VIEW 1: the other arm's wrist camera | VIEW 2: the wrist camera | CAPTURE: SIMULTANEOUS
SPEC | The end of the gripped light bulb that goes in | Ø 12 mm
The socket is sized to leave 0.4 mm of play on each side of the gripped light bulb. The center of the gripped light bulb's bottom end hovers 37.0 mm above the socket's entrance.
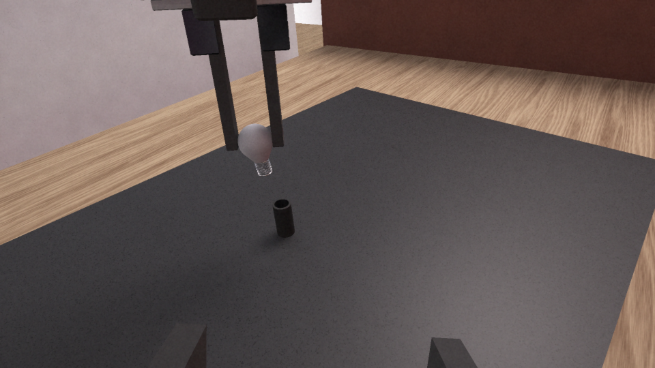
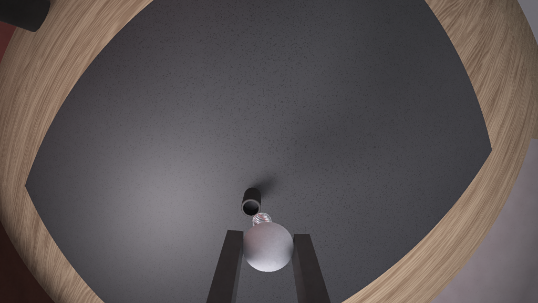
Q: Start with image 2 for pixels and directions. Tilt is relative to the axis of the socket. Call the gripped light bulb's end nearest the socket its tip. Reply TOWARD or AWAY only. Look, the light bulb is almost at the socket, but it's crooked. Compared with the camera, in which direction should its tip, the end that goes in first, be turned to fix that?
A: AWAY
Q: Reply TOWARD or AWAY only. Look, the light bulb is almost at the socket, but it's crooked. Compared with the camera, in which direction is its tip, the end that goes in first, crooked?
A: TOWARD
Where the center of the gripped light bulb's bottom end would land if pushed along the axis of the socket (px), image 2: (261, 200)
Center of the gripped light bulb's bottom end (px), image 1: (265, 173)
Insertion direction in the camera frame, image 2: [-0.05, -0.12, 0.99]
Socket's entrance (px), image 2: (250, 208)
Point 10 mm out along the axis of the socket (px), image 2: (250, 213)
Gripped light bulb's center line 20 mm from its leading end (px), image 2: (265, 238)
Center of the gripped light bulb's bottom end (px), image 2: (261, 220)
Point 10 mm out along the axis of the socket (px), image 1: (280, 194)
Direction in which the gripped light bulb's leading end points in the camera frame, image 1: [0.19, 0.86, 0.47]
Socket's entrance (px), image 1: (281, 203)
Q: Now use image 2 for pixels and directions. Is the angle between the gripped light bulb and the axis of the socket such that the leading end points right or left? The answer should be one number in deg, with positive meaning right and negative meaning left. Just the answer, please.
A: -7
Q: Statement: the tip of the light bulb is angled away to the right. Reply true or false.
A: false
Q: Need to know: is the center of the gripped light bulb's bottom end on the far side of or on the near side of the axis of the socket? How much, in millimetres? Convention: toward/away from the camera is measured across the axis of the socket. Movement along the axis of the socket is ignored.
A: 7.5 mm to the near side
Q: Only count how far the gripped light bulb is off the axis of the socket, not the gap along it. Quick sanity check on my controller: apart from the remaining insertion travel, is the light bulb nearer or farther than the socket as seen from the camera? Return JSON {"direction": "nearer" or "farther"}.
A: {"direction": "nearer"}
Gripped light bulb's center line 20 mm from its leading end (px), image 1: (258, 150)
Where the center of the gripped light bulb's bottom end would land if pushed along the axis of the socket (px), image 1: (272, 209)
